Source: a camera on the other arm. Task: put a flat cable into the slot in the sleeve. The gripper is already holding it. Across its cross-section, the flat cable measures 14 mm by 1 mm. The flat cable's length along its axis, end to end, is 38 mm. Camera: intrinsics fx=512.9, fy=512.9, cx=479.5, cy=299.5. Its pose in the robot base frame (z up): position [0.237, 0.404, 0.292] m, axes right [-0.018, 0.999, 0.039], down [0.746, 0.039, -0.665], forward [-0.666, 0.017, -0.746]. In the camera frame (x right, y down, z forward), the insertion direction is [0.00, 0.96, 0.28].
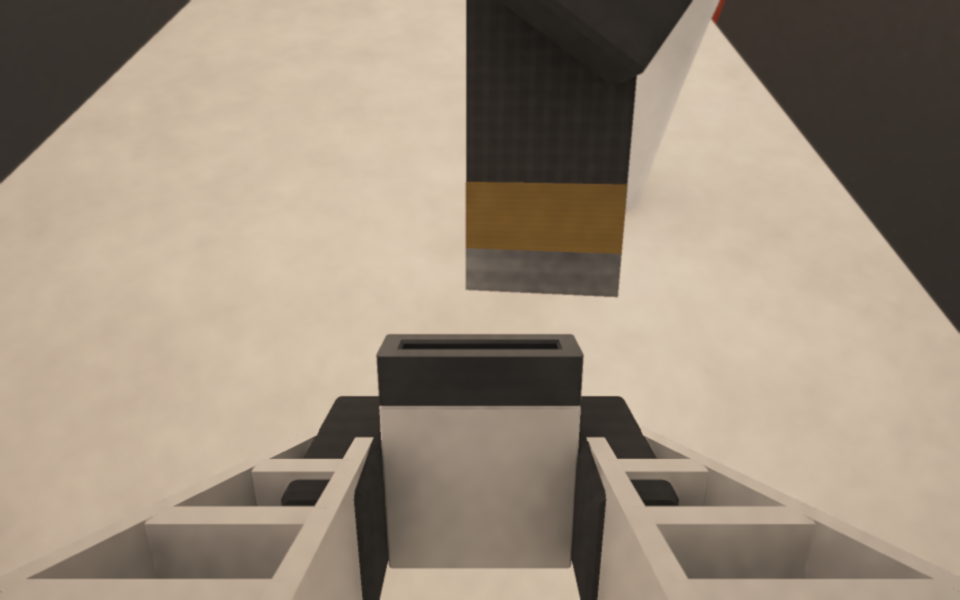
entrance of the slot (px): (480, 344)
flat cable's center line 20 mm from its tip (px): (550, 58)
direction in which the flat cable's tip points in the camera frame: [-0.01, 0.96, 0.28]
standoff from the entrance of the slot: 5.3 mm
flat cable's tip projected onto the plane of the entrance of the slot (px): (538, 344)
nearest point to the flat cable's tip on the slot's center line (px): (480, 291)
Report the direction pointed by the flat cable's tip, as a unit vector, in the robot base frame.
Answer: [0.53, 0.04, -0.85]
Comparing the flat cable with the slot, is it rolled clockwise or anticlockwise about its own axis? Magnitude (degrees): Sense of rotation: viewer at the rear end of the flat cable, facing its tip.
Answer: clockwise, 9°
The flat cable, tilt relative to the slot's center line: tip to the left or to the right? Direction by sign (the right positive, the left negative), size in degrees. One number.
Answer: 0
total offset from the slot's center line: 5.7 mm
